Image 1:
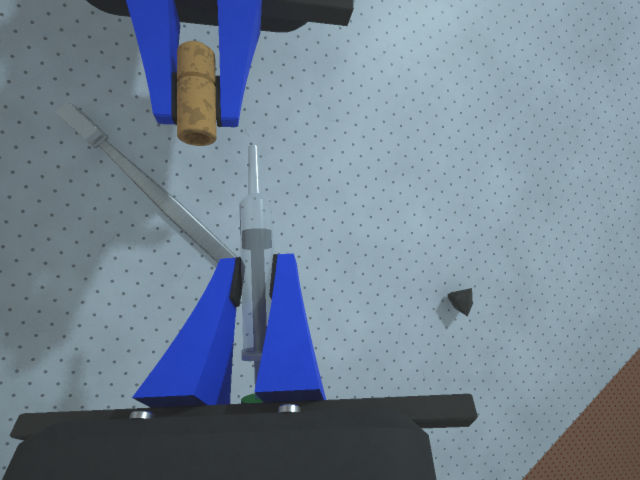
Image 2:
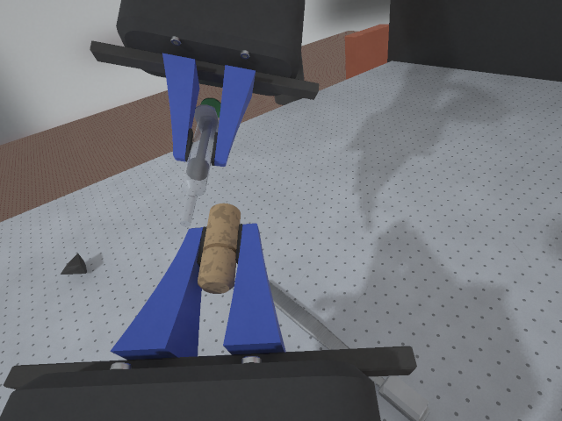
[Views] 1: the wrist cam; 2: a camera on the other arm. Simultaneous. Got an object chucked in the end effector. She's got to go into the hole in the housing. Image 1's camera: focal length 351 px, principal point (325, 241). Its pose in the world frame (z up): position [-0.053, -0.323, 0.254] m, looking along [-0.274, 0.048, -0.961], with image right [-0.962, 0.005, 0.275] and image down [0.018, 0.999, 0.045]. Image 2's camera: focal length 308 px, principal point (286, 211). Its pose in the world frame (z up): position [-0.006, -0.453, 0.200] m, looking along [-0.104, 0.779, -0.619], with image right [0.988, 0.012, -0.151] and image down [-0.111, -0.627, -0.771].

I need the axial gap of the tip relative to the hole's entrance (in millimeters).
0 mm

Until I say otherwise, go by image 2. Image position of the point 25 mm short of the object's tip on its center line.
(194, 182)

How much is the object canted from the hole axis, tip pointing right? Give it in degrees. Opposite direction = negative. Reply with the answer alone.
0.0

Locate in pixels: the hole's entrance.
(225, 212)

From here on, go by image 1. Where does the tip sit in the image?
(253, 147)

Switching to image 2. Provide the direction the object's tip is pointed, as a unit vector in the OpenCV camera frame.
[0.02, 0.78, -0.63]

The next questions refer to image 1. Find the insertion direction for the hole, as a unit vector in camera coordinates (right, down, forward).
[-0.06, -0.98, 0.16]

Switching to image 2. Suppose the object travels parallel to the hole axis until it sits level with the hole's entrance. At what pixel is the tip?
(185, 224)

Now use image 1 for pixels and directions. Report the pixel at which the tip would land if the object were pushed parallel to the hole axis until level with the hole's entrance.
(253, 147)

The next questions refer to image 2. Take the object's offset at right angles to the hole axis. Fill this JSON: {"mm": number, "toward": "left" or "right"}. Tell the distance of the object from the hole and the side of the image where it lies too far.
{"mm": 16, "toward": "left"}

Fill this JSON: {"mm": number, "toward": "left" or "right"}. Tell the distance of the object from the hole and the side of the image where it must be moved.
{"mm": 16, "toward": "right"}

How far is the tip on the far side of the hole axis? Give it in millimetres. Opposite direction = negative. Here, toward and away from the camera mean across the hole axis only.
13

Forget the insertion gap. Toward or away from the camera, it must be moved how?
Toward the camera

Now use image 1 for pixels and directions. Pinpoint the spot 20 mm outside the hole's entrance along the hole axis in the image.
(197, 194)

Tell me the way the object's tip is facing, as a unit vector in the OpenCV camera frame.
[-0.06, -0.98, 0.16]

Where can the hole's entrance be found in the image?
(197, 138)

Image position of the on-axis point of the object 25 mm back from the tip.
(256, 212)

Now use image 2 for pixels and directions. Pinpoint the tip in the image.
(185, 224)
